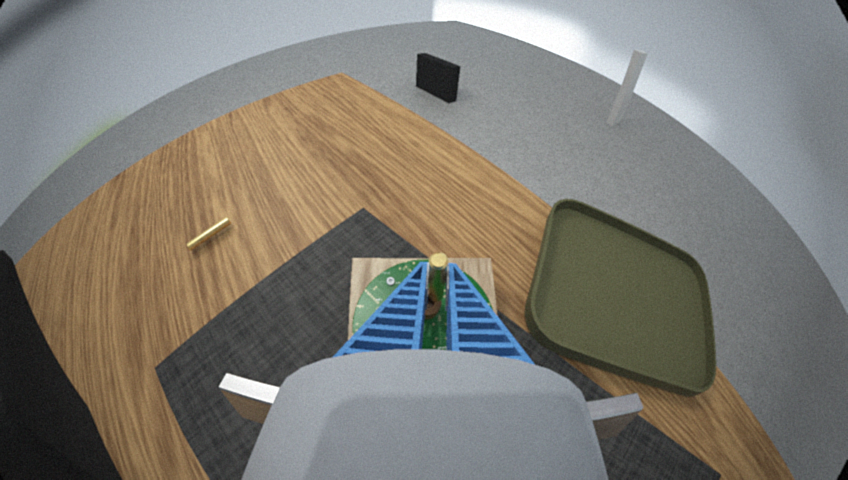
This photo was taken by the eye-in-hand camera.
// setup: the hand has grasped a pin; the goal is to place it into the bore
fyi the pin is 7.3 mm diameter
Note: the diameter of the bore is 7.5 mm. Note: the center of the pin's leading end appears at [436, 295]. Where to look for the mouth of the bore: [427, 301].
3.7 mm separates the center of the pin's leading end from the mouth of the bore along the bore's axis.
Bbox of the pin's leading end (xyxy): [430, 290, 441, 300]
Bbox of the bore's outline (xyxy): [420, 294, 434, 308]
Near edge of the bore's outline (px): [425, 308]
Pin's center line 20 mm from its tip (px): [437, 281]
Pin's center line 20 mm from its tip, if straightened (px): [440, 282]
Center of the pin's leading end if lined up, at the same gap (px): [428, 299]
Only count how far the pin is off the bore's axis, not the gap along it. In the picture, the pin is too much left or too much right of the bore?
Too much right
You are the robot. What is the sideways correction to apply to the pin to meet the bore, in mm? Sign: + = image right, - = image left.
-3.3 mm
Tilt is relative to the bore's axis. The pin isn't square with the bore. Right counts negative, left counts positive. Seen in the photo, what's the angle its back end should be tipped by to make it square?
-5°
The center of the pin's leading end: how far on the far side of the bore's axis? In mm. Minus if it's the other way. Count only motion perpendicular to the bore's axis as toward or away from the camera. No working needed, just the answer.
3.2
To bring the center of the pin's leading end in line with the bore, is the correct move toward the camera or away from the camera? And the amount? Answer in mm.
Toward, 3.2 mm
